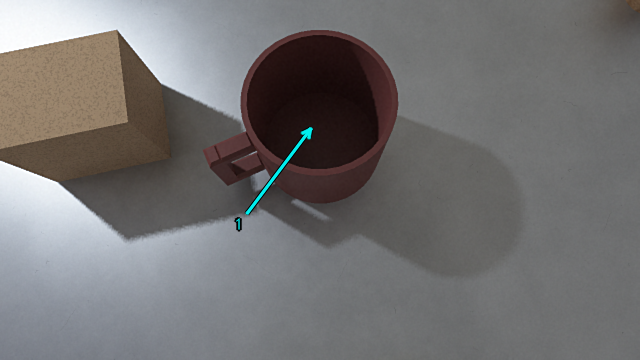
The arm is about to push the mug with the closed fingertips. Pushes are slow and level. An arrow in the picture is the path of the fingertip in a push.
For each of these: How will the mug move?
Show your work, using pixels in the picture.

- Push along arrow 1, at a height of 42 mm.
Center of mass: (312, 132)
Path: (247, 213) to (310, 129)
The line of the push goes through the center of mass.
That leaves almost no lever to turn it.
Answer: It slides along with almost no turn.
